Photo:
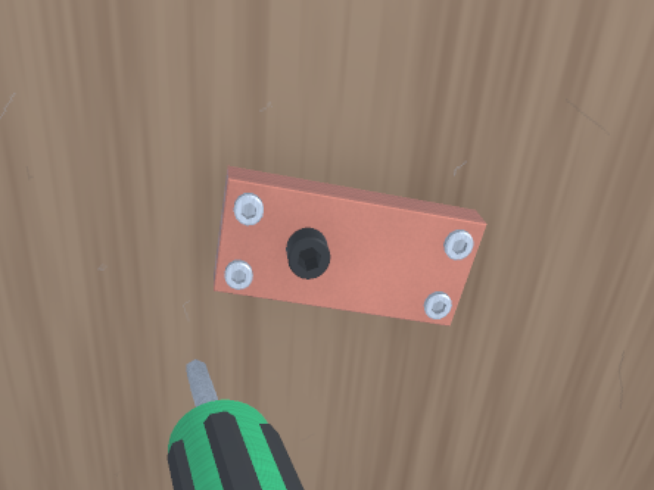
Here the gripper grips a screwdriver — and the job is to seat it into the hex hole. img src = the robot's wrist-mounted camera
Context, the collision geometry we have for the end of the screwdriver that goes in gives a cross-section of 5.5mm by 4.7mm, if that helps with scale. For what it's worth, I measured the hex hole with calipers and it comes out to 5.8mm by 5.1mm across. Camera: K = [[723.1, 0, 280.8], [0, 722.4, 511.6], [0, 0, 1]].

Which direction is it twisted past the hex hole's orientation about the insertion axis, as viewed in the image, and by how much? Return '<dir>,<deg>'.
counterclockwise,8
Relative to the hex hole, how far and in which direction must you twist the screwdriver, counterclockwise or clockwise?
Twist it 8° clockwise.
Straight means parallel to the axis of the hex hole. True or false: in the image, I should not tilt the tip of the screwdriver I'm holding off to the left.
True
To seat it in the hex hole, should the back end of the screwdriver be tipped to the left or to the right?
left
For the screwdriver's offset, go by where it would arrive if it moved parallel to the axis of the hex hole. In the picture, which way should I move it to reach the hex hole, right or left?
right
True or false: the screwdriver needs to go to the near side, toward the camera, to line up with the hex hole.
True
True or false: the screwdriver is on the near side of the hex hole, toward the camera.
False
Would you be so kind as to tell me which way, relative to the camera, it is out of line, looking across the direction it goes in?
Away from the camera
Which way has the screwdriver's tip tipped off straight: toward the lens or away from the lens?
Away from the lens, by 3°.
